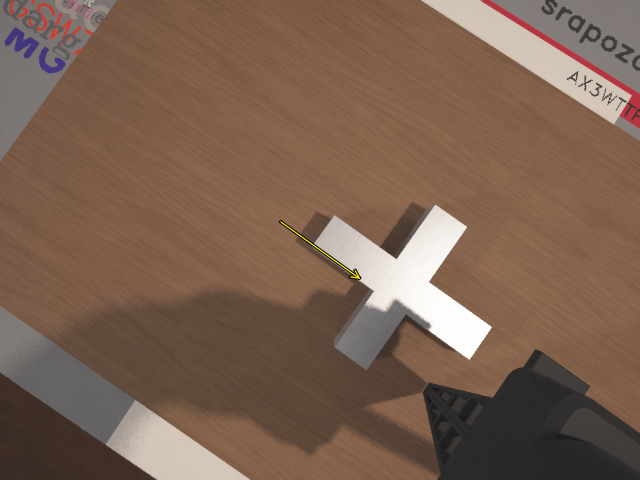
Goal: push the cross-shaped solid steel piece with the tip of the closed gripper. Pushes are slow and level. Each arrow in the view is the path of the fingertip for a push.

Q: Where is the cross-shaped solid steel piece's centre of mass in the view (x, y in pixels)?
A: (398, 285)
